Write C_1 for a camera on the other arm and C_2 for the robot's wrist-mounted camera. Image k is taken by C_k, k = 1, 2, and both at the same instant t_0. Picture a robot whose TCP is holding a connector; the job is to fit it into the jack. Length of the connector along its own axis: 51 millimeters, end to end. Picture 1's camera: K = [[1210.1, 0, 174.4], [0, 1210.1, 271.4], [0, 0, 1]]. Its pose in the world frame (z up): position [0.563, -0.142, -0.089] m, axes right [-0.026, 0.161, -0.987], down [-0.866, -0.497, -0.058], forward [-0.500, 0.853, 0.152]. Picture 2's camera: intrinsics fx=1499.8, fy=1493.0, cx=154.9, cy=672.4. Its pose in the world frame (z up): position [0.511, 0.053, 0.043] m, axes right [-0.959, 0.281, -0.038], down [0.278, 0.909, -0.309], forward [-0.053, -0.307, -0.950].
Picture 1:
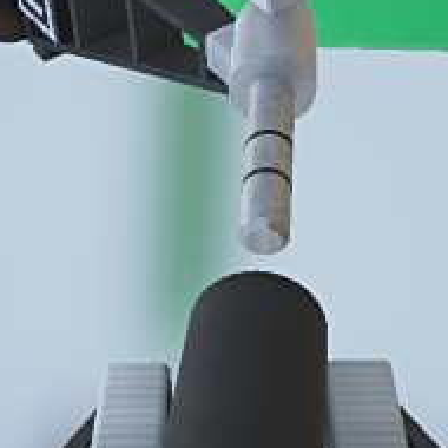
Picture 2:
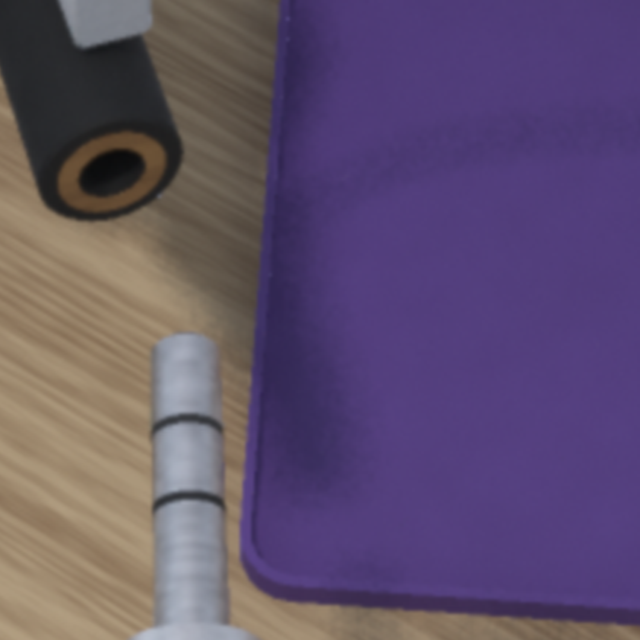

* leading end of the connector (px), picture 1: (263, 241)
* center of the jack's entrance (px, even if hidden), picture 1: (258, 328)
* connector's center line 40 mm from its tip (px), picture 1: (274, 48)
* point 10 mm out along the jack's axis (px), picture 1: (263, 280)
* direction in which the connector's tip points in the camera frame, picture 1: [-0.09, 0.71, -0.70]
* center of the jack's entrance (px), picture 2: (111, 173)
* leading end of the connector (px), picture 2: (184, 345)
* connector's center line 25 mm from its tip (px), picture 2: (191, 596)
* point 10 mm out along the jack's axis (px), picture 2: (140, 256)
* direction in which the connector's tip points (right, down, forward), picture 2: [-0.01, -0.93, 0.36]
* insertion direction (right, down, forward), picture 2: [-0.28, -0.90, 0.34]
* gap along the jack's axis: 21 mm
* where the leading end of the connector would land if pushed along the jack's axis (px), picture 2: (122, 165)
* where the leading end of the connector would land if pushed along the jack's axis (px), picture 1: (251, 336)
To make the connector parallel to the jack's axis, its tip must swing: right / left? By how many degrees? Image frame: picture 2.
left, 15°
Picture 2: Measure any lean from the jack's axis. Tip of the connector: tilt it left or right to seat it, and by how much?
Left by 15°
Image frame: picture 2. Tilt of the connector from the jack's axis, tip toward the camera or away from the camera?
away
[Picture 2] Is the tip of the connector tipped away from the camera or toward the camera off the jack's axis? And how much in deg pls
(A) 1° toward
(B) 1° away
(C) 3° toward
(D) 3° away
D
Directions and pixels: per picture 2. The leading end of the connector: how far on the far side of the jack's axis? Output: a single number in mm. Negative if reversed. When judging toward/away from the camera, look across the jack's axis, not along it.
-1
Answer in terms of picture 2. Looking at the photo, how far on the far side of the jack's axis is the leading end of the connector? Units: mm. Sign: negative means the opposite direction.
-1
